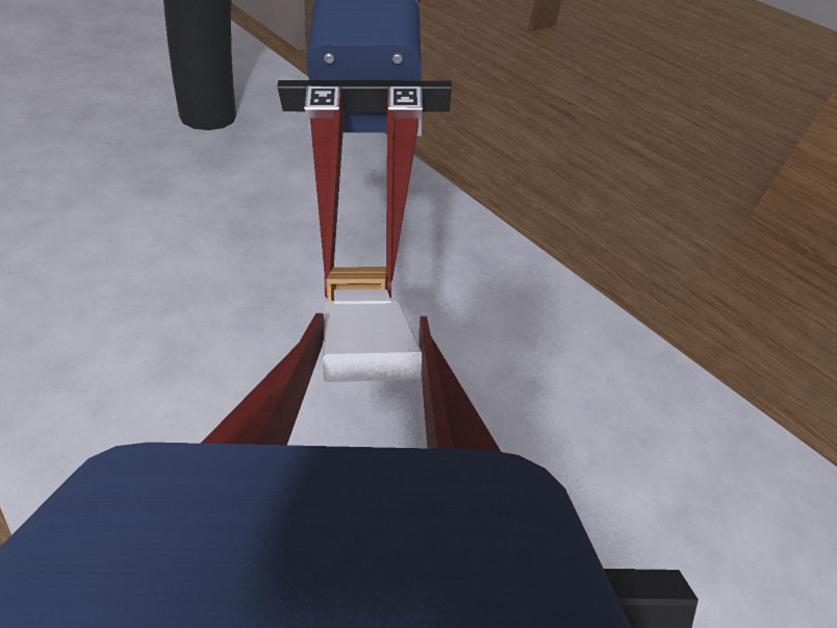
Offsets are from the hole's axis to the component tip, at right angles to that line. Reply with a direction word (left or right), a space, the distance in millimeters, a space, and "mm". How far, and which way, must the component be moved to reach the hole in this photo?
left 2 mm
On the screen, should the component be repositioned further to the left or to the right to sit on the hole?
It should be repositioned further to the left.
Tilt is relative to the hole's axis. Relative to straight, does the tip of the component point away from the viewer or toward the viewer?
toward
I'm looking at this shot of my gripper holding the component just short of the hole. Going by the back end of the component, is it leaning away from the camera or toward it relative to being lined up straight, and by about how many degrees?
Away from the camera, 1.8°
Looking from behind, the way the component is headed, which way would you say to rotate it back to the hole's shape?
Counterclockwise.
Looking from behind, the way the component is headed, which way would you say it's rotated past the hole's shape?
Clockwise.
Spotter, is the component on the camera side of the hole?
Yes
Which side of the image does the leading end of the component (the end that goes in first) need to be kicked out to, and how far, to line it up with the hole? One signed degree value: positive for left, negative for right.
-8.4°
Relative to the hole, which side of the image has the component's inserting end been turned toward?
Left
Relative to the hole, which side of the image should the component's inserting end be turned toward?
Right
